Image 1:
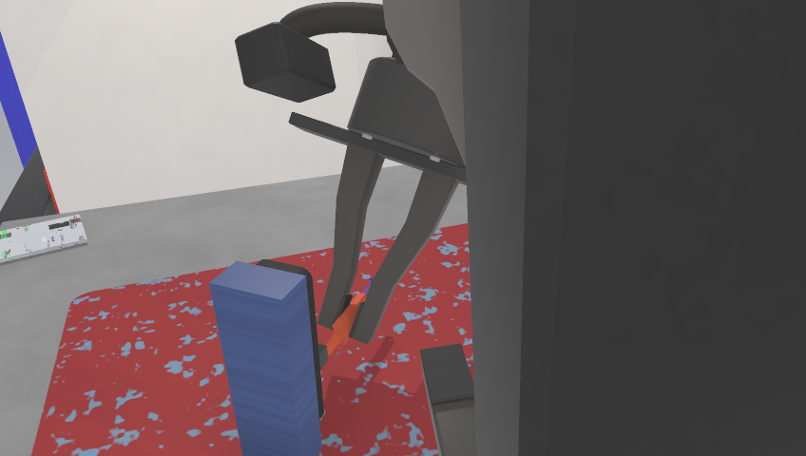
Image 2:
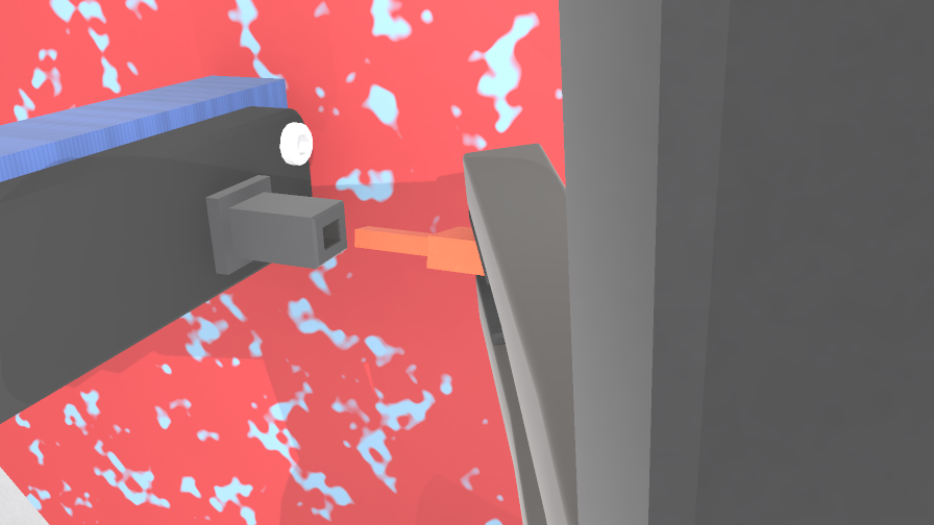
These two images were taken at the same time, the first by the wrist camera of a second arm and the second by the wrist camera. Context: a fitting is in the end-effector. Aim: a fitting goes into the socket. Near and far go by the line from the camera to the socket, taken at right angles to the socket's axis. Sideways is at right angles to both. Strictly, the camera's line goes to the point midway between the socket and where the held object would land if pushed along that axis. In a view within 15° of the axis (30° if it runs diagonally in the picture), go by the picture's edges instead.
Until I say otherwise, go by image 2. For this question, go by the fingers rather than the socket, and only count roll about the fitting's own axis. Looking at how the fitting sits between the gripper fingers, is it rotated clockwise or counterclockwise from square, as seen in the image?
Clockwise
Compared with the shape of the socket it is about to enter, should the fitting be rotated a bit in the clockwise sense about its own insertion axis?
No
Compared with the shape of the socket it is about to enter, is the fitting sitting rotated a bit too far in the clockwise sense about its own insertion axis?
Yes
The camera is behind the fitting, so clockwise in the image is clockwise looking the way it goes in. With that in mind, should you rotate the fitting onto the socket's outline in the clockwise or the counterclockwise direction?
Rotate it in the counterclockwise direction.
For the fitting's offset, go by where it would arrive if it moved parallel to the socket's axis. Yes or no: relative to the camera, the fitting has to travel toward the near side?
Yes
